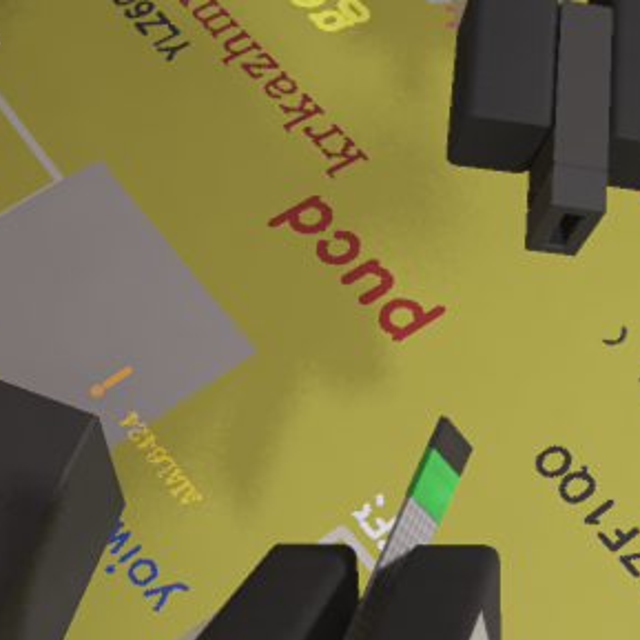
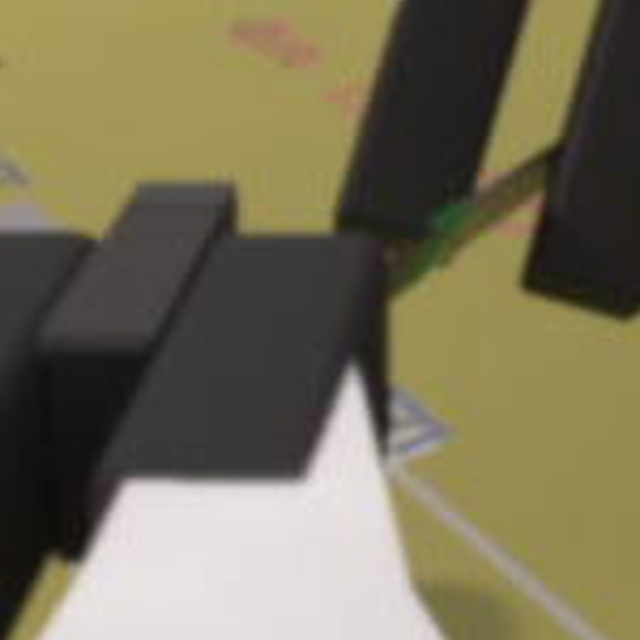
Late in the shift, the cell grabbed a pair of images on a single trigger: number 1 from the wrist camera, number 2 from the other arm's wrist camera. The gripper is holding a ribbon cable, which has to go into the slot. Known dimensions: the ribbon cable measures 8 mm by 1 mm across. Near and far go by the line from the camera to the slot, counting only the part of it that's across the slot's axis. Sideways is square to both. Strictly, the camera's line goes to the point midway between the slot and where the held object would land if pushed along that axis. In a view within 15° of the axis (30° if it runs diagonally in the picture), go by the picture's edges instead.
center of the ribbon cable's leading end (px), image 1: (457, 432)
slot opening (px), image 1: (564, 231)
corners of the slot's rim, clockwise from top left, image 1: (565, 214), (583, 217), (562, 247), (545, 245)
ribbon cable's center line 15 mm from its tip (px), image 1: (405, 549)
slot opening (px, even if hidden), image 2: (193, 279)
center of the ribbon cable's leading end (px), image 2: (382, 280)
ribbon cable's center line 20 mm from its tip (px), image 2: (491, 206)
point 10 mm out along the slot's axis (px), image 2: (218, 231)
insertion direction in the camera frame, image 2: [0.02, 0.33, -0.94]
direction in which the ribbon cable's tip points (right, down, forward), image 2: [-0.34, 0.31, -0.89]
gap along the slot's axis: 23.0 mm
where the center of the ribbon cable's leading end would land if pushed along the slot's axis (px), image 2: (349, 397)
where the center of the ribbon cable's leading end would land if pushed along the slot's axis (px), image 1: (467, 248)
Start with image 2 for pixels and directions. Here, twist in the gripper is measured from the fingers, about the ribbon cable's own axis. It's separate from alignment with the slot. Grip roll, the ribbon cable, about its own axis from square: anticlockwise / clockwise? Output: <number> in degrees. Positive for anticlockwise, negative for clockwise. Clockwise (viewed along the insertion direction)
16
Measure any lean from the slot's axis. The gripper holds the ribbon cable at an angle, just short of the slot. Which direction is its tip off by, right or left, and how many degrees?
Left, 19 degrees
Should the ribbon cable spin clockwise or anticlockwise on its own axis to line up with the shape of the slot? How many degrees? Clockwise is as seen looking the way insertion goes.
34° clockwise
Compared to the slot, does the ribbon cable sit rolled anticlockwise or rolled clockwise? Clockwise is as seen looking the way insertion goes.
anticlockwise
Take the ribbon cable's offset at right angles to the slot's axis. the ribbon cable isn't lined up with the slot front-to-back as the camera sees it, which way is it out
back, away from the camera
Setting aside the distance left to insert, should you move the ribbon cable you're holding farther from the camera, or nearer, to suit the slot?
Nearer
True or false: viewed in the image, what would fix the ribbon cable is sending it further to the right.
False
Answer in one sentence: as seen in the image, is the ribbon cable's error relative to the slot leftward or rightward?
Its error is rightward.
